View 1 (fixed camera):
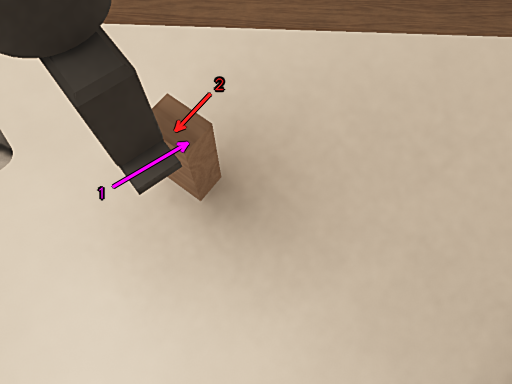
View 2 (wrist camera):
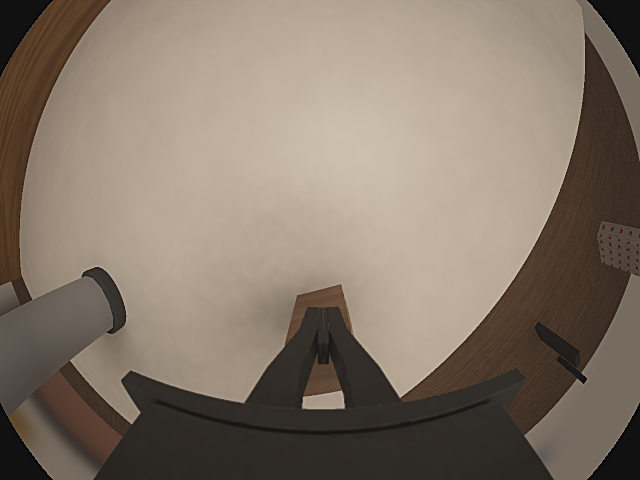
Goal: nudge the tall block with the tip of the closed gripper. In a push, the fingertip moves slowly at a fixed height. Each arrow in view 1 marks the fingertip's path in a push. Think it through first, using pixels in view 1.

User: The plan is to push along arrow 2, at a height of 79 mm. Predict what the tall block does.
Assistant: Center of mass: (185, 153)
Path: (209, 94) to (176, 130)
The push is 79 mm up, and the edge of the base is 14 mm past the center of mass.
Tipping takes table friction over about 0.2, and most tables have more.
Answer: It starts to tip over.
